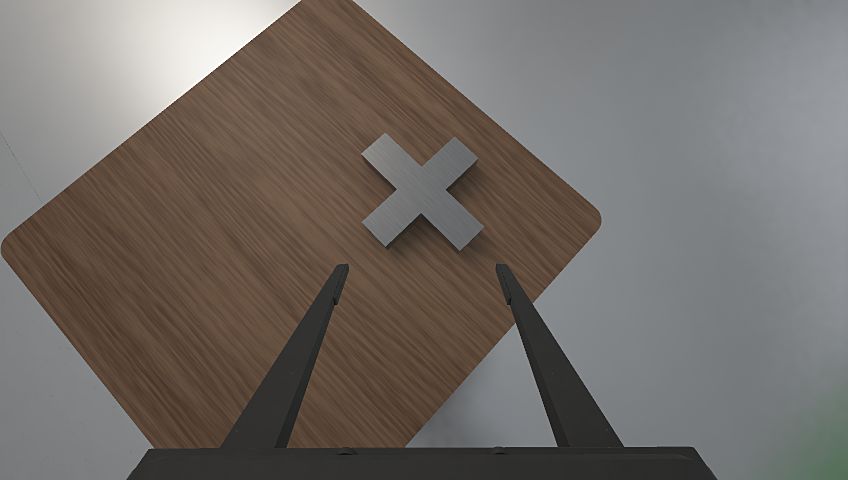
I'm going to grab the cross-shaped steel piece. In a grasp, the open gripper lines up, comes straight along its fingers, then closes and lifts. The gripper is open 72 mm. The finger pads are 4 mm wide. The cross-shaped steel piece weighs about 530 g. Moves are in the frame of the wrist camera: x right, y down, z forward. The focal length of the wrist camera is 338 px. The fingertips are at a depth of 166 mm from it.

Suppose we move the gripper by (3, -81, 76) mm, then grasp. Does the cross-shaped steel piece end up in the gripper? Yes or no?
No
